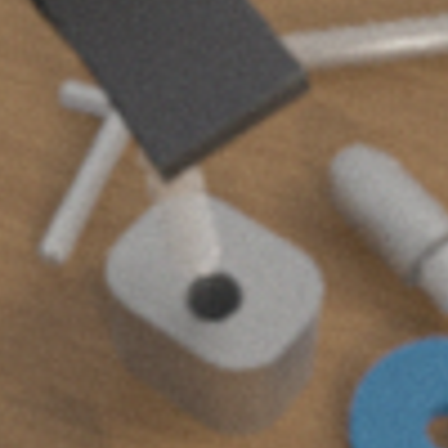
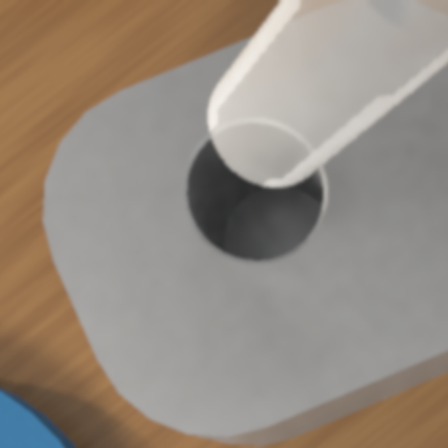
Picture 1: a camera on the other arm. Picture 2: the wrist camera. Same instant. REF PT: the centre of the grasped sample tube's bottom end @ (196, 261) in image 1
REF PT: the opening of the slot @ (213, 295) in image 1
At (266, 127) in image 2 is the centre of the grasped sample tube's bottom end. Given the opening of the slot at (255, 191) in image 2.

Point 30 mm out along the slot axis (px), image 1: (212, 216)
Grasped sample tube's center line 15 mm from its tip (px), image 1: (181, 206)
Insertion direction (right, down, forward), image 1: [0.00, 0.63, 0.78]
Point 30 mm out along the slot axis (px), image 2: (211, 102)
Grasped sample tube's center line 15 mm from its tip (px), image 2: (317, 75)
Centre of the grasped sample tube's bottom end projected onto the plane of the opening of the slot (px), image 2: (279, 161)
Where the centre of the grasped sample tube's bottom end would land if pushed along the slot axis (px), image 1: (197, 293)

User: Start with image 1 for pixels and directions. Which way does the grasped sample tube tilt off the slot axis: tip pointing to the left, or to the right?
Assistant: Right

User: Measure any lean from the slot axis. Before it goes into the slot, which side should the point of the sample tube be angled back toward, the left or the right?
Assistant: It should be angled back toward the left.

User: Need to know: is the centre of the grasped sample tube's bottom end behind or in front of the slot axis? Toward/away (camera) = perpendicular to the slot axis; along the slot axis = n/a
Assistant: Behind

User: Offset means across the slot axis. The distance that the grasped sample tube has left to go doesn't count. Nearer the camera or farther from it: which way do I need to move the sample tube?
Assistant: Nearer the camera.

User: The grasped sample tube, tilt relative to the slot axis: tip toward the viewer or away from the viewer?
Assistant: Toward
